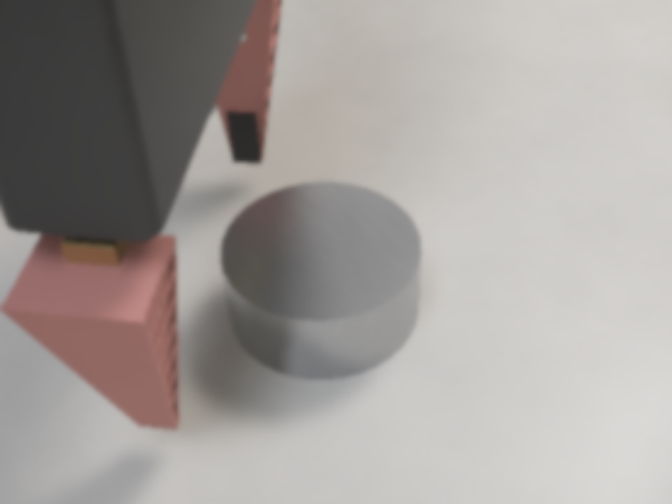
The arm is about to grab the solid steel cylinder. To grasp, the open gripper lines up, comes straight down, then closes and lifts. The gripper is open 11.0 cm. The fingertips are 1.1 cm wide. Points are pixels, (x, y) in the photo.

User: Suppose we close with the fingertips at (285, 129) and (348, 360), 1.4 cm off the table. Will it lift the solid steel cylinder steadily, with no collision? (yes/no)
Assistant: yes
